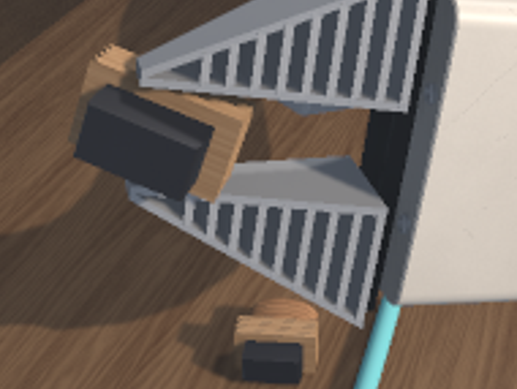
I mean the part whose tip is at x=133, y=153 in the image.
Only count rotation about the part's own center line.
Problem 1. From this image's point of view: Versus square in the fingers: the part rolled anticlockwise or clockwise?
Clockwise
